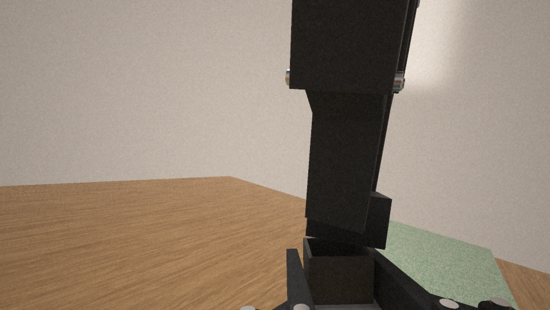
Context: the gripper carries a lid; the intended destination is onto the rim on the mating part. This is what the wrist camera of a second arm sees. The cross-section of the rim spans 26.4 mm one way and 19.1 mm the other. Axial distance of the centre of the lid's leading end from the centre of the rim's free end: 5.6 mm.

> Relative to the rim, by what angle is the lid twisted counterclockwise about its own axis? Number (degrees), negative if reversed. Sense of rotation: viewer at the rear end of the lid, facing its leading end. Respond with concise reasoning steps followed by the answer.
Across its leading end, its midline runs from (305, 228) to (377, 240)
Matched to the rim, that would run from (306, 229) to (375, 238)
So it's rolled about 9° clockwise
So: -9
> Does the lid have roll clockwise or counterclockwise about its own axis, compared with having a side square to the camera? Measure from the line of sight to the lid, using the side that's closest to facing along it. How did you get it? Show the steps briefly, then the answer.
Across its leading end, its midline runs from (305, 228) to (377, 240)
Square to the camera, that would run from (306, 226) to (378, 242)
So it's rolled about 9° counterclockwise
So: counterclockwise
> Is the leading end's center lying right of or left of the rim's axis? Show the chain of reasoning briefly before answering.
Leading end at (340, 234), rim at (335, 246)
Gap along the axis ≈ 5.6 mm
Pushed straight on, it lands at (340, 246)
Its miss has a component of 4.9 px right
Scale that way ≈ 2.36 px/mm
Offset = 4.9 / 2.36 = 2.1 mm
So: right
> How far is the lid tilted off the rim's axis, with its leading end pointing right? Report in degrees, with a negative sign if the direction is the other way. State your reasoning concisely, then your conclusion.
Leading end at (340, 234)
10 mm back along its center line: (343, 211)
If it were straight, that would be at (341, 211)
The difference has a component of 2.8 px right
At about 2.39 px/mm, that's 2.8 / 2.39 = 1.2 mm
Its rear end leans asin(1.2 / 10) = 7° that way, so its leading end points left
So: -7
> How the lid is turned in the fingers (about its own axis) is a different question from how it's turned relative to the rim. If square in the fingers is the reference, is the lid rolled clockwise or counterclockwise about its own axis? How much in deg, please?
18° counterclockwise
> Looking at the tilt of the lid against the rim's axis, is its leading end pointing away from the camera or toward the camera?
toward
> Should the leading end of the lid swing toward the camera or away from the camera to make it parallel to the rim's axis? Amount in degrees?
7° away
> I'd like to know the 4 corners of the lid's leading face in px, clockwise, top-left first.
(306, 221), (370, 232), (385, 250), (305, 236)
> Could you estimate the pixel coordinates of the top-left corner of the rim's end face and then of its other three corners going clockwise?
(303, 237), (358, 236), (374, 256), (309, 258)
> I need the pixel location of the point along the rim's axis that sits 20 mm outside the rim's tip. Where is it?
(336, 202)
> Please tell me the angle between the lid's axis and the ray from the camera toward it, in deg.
75
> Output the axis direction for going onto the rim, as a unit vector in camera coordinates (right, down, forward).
[0.01, 0.99, 0.11]
